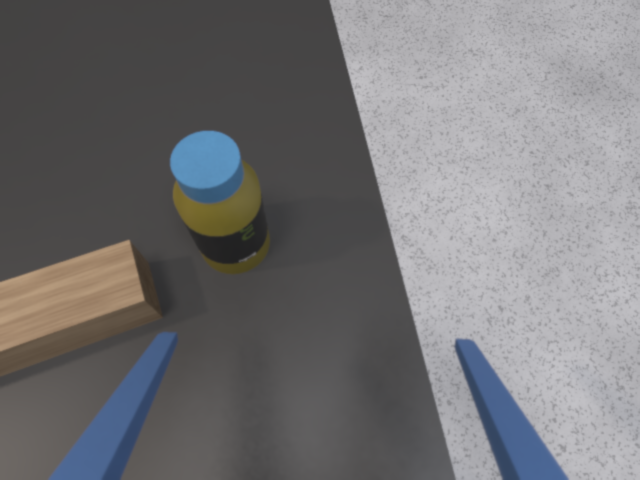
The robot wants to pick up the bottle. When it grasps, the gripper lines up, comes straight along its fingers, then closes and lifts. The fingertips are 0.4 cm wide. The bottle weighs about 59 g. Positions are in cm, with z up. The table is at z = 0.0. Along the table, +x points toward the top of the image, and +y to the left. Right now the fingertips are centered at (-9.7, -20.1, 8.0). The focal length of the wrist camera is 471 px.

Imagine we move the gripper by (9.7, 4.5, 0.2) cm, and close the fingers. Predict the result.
The fingers miss it, and close on air.

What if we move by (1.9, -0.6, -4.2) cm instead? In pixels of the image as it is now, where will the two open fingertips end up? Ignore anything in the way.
(221, 315) and (436, 320)

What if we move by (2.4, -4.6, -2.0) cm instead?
(313, 288) and (548, 293)
